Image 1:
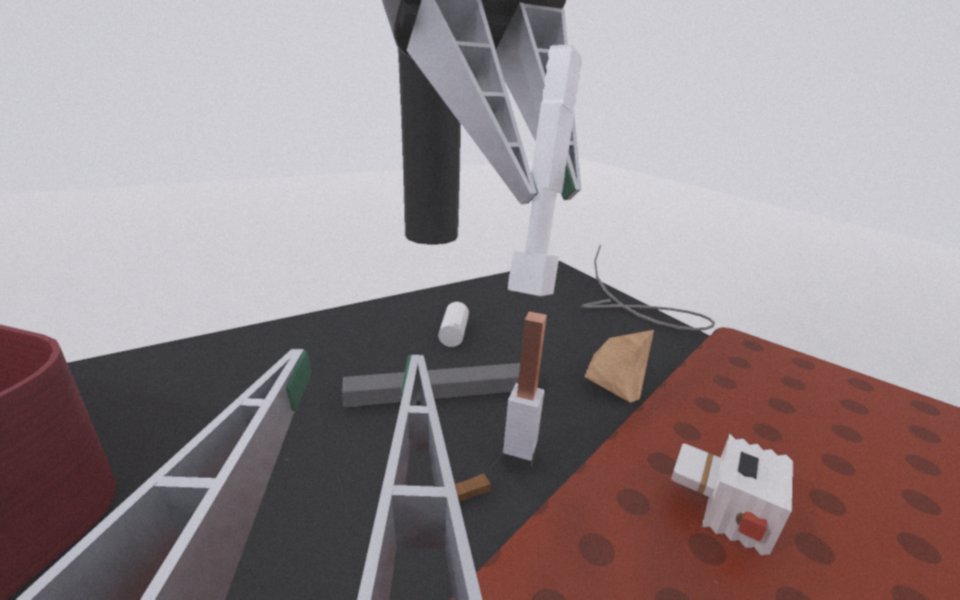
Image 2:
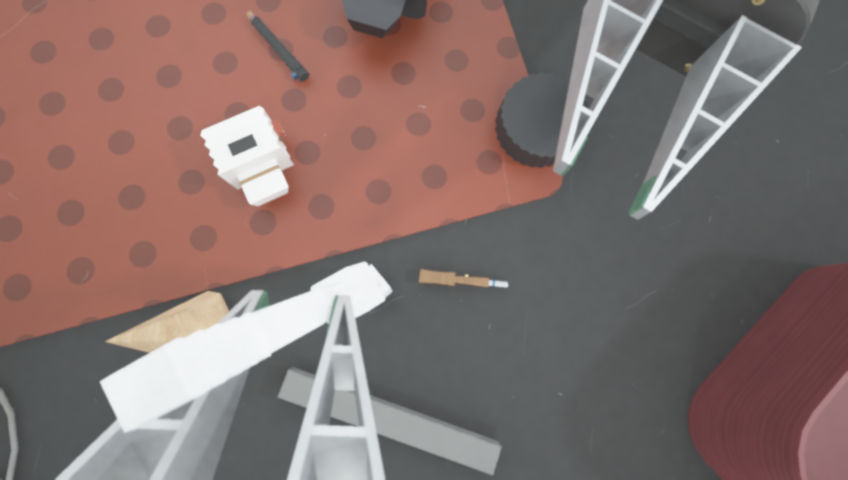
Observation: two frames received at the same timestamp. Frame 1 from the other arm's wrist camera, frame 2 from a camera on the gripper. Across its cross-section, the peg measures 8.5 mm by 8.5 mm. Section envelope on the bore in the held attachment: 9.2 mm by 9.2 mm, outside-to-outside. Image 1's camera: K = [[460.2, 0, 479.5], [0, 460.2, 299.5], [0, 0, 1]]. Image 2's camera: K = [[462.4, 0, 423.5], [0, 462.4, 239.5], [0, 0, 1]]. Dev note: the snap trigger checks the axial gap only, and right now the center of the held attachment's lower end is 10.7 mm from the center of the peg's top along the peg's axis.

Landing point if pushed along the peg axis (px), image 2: (360, 291)
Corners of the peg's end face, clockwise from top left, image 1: (529, 311), (546, 315), (542, 323), (524, 319)
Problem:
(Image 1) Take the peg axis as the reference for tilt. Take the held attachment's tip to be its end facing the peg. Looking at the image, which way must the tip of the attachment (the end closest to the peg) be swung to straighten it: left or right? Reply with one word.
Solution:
right
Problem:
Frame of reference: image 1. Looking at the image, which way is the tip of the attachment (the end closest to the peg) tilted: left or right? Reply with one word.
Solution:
left
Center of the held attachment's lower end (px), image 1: (530, 291)
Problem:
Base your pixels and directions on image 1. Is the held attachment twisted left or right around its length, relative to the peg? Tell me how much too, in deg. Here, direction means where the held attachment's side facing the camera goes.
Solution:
13 degrees left
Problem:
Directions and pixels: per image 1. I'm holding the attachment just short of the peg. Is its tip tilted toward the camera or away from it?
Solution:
Toward the camera.
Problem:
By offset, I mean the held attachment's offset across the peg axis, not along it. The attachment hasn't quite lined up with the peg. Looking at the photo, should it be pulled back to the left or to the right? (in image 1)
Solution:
It should be pulled back to the right.
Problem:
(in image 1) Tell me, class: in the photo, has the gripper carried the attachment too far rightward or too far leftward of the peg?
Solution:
It has carried it too far leftward.
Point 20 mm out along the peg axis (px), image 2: (355, 273)
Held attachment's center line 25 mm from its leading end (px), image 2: (332, 301)
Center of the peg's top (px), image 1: (535, 317)
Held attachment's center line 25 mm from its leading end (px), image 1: (538, 238)
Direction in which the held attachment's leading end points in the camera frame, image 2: [0.19, -0.05, 0.98]
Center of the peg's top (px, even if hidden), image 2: (360, 277)
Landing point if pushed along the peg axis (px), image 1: (528, 312)
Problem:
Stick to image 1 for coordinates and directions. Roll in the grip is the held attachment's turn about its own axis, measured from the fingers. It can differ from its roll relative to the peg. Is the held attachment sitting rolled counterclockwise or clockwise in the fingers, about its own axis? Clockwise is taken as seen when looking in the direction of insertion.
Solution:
Counterclockwise
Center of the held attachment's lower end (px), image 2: (357, 290)
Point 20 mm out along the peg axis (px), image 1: (540, 277)
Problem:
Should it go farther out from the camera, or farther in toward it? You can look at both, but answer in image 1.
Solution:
Farther in toward the camera, 4 mm.
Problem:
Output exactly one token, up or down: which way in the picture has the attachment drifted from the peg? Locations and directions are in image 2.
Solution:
down
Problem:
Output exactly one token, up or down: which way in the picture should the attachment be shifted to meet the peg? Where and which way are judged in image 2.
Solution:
up
